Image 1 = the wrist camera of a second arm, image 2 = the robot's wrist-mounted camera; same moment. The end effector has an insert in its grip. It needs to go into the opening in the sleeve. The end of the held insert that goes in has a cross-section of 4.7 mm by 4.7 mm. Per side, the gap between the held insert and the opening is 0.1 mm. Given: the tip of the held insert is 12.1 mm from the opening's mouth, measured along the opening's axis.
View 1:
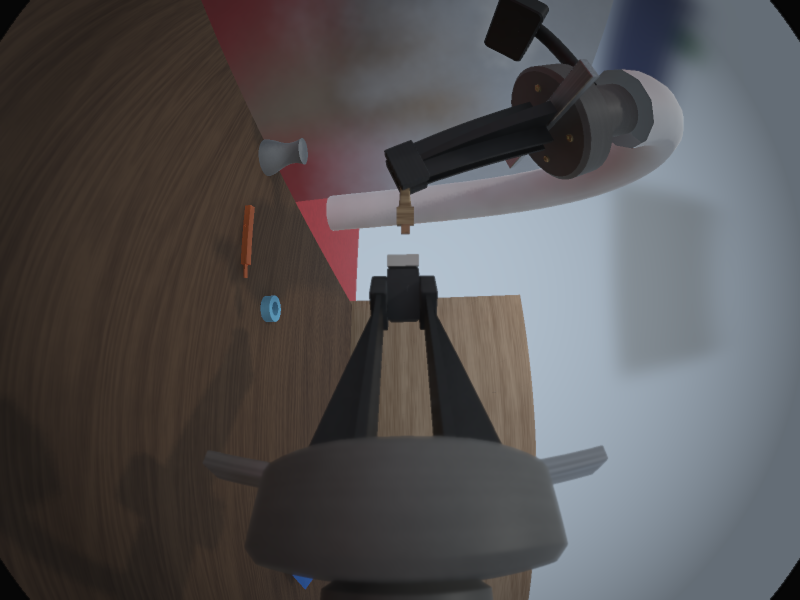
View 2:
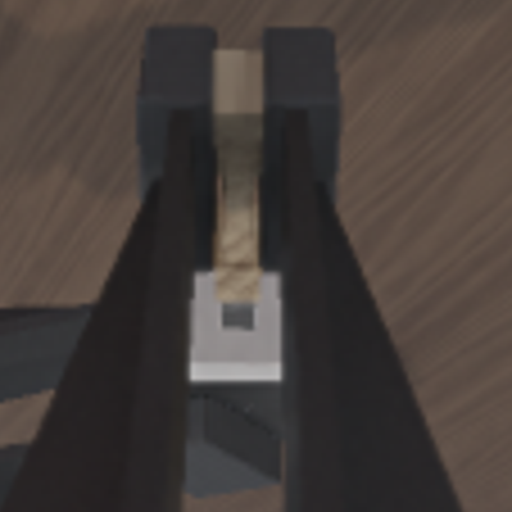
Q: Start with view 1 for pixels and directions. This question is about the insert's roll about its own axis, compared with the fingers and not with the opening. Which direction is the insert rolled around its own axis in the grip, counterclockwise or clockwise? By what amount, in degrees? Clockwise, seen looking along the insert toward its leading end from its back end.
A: Can't tell exactly from this view: somewhere between 13° clockwise and 21° counterclockwise. I'd look again from closer, or from another side.

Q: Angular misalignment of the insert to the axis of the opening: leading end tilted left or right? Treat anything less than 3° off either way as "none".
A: none

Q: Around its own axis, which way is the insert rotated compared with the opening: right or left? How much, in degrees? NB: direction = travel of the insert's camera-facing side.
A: Hard to tell from this view: somewhere between 11° left and 23° right. A closer look or another angle would help.
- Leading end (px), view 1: (405, 233)
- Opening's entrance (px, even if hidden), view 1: (402, 255)
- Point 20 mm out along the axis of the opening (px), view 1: (402, 219)
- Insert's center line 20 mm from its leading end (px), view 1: (404, 198)
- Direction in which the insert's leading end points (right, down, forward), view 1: [0.01, 1.00, 0.04]
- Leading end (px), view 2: (238, 287)
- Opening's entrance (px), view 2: (238, 313)
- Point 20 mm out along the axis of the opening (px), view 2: (239, 250)
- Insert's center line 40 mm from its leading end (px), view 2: (239, 130)
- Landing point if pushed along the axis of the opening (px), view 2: (237, 323)
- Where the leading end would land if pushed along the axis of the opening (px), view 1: (405, 255)
